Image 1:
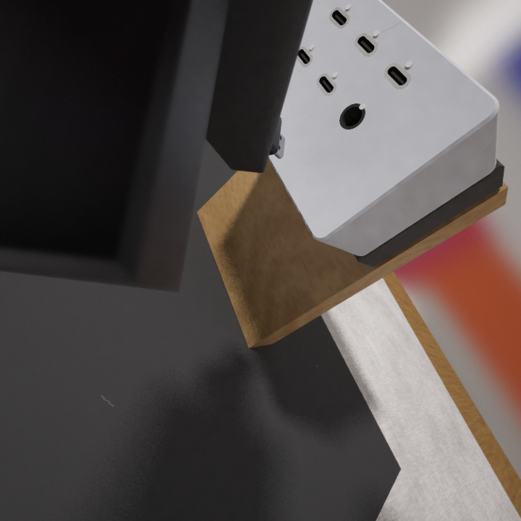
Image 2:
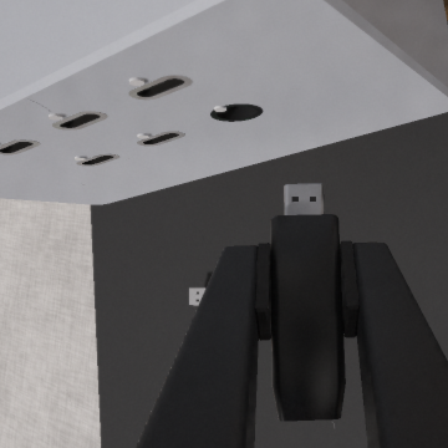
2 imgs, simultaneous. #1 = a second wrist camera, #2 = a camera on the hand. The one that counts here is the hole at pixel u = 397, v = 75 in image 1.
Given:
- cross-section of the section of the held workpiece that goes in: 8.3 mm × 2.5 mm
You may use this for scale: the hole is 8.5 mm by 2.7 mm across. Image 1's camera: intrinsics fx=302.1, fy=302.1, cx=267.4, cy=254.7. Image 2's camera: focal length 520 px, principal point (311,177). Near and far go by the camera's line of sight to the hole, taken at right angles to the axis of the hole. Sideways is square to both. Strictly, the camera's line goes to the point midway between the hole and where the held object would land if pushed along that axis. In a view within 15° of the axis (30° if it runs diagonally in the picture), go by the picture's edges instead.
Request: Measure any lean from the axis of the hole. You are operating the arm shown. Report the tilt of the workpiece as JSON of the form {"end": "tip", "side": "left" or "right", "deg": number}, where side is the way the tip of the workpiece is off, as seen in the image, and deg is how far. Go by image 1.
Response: {"end": "tip", "side": "left", "deg": 6}

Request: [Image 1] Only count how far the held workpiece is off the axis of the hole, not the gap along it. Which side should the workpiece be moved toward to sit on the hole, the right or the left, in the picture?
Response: right

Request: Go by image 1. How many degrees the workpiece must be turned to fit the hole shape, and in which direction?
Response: 33° counterclockwise

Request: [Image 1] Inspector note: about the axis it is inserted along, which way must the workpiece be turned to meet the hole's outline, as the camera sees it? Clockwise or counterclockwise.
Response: counterclockwise

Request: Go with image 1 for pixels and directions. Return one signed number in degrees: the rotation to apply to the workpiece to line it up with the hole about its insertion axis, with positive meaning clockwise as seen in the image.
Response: -33

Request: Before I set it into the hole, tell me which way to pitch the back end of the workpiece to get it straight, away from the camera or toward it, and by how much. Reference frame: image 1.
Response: Toward the camera by 2°

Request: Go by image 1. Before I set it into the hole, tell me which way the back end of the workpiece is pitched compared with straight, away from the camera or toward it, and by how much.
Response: Away from the camera by 2°
